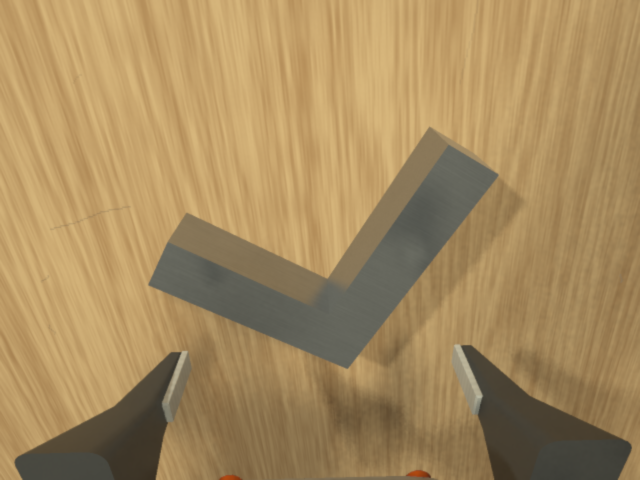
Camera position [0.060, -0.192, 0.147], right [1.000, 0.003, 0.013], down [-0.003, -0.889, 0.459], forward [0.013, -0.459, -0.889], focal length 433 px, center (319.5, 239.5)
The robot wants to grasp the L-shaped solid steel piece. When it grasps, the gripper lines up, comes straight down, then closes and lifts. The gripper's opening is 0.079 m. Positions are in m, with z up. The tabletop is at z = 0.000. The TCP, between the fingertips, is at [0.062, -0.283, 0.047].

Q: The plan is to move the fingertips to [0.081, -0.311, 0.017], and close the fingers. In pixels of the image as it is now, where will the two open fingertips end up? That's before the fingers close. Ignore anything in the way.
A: [266, 359] and [467, 354]

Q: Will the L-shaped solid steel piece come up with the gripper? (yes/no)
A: no
